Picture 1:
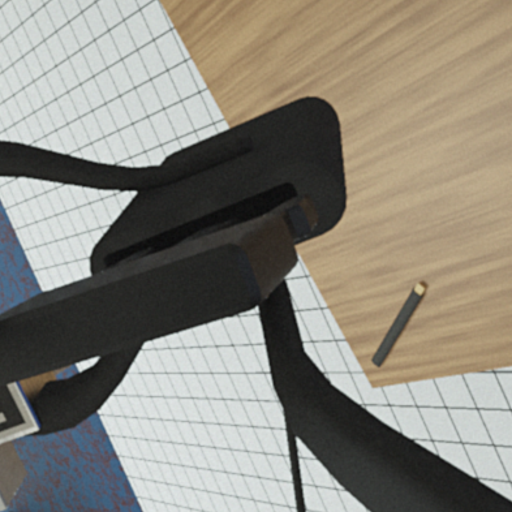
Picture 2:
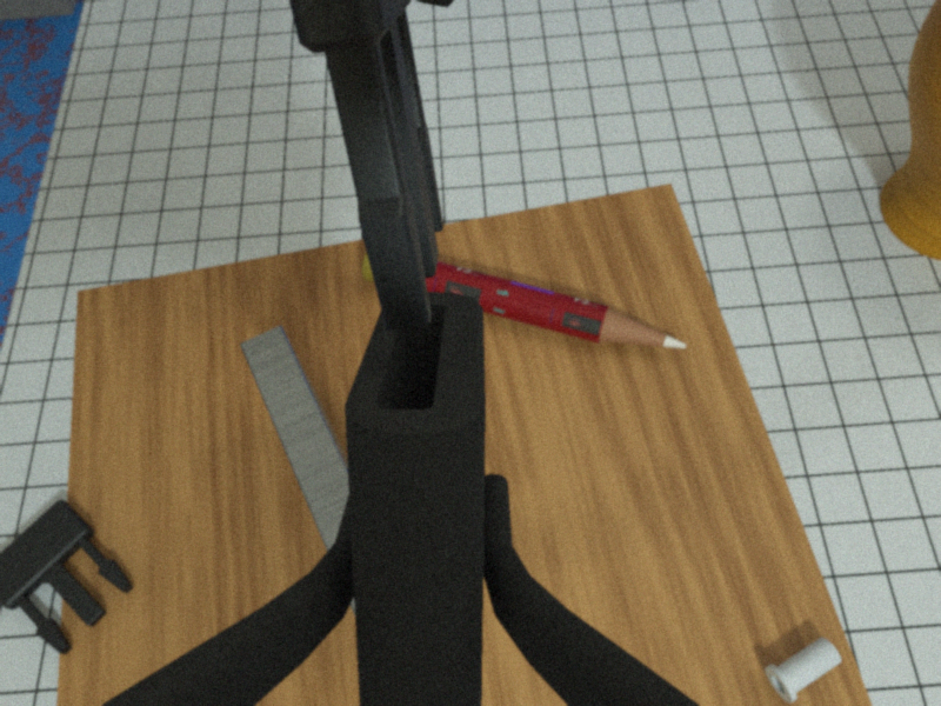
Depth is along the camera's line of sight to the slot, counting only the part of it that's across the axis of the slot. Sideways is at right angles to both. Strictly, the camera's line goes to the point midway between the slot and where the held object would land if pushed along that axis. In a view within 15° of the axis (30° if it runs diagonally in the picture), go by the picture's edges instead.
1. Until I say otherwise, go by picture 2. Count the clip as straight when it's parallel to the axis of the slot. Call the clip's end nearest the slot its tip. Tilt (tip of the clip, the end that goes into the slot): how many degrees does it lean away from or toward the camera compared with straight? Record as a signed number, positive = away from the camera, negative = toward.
8°

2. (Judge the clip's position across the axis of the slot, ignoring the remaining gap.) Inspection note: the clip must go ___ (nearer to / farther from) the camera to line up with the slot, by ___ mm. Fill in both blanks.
Nearer to, 5.6 mm

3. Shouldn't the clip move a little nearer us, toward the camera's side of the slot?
Yes

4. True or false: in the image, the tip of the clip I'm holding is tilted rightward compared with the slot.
True

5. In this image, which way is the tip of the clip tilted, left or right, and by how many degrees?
Right, 9 degrees

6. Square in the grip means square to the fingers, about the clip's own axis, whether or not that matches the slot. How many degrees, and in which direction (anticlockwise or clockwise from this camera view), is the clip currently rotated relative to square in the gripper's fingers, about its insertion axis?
22°, anticlockwise

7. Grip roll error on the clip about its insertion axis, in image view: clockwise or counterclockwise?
counterclockwise
